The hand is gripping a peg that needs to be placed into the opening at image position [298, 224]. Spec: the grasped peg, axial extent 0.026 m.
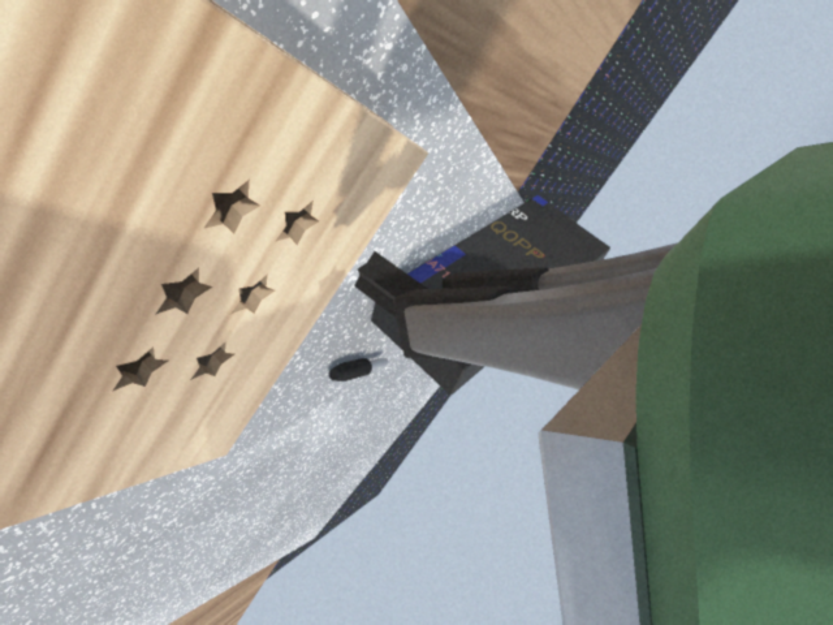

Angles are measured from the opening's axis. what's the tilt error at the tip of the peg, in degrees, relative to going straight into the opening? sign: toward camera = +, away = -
+5°
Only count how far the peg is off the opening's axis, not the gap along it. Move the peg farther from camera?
No
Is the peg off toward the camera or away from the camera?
away from the camera
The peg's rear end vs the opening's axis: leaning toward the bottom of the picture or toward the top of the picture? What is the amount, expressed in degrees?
Up, 5°
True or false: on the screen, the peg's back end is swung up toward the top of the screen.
True
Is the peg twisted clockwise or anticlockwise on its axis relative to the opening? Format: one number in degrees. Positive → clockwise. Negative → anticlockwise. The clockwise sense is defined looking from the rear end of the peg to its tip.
-20
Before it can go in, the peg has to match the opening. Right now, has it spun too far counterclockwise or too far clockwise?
counterclockwise
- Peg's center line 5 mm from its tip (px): [384, 281]
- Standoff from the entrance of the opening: 12.9 mm
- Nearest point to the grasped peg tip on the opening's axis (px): [339, 261]
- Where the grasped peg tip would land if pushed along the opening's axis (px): [329, 234]
